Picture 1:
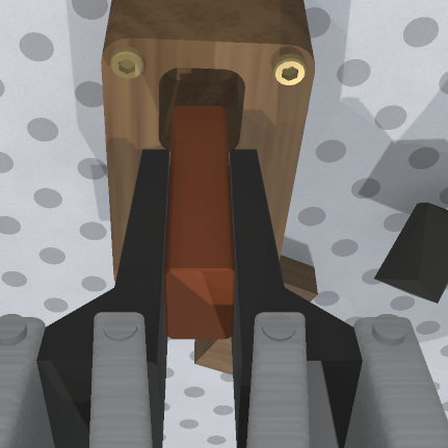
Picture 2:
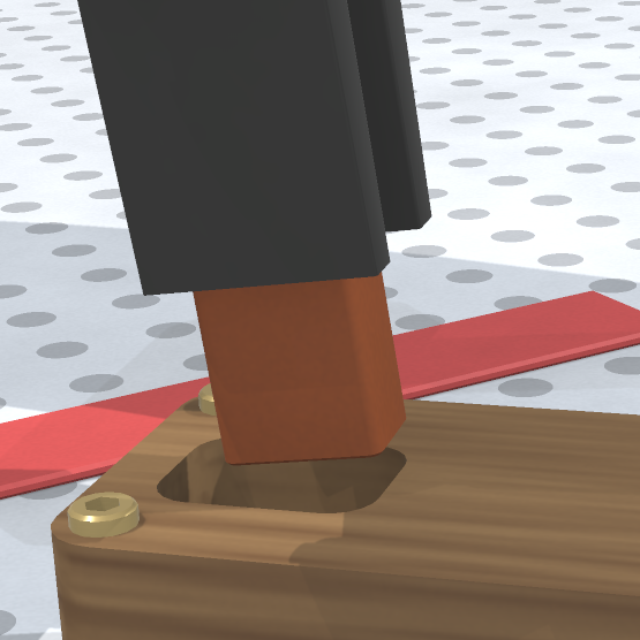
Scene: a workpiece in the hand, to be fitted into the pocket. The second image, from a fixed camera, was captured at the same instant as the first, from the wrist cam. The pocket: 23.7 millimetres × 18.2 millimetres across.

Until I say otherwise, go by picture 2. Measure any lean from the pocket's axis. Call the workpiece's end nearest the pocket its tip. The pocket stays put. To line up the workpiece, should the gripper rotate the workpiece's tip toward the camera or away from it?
Rotate the tip 3° away from the camera.
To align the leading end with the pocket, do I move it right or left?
left
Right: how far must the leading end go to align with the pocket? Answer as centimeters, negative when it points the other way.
-0.4
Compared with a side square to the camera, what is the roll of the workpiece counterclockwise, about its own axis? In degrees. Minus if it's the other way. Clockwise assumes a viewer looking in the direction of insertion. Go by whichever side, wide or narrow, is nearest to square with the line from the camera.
-20
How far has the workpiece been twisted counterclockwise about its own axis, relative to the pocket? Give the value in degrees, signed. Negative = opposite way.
+3
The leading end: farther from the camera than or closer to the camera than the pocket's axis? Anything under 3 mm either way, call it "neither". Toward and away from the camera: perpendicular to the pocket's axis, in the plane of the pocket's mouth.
neither
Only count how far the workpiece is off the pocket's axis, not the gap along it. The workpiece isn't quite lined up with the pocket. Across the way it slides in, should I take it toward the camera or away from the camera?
away
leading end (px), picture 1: (199, 138)
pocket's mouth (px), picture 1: (200, 113)
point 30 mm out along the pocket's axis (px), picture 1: (199, 212)
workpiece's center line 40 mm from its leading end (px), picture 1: (199, 264)
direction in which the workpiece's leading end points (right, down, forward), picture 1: [0.00, -0.62, 0.78]
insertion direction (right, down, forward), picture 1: [0.01, -0.71, 0.70]
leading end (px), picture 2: (317, 442)
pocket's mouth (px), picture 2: (283, 473)
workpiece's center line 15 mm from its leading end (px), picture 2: (292, 303)
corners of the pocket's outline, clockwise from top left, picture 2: (141, 498), (210, 433), (418, 448), (364, 517)
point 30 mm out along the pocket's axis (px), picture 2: (264, 193)
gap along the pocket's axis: 0.4 cm
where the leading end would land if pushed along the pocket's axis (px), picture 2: (319, 475)
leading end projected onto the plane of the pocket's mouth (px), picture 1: (199, 127)
